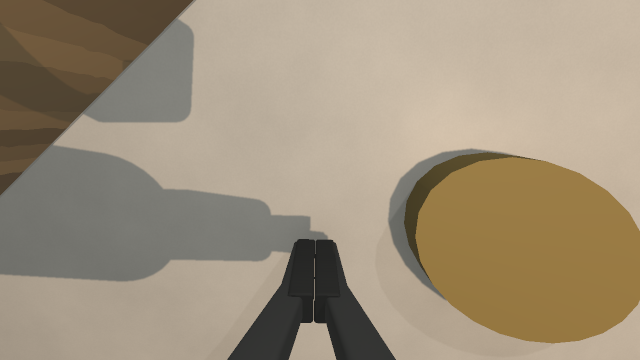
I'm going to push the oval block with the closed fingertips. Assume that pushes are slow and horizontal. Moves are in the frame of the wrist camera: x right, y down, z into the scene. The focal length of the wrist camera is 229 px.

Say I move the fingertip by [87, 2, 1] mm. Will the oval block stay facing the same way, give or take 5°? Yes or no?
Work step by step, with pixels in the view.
The push goes from [315, 250] to [489, 254].
In the view, it goes mostly right.
The center of mass is at [522, 253].
The push's line passes through the center of mass.
Pushing right, through the center of mass, slides it with almost no turn.
Answer: Yes
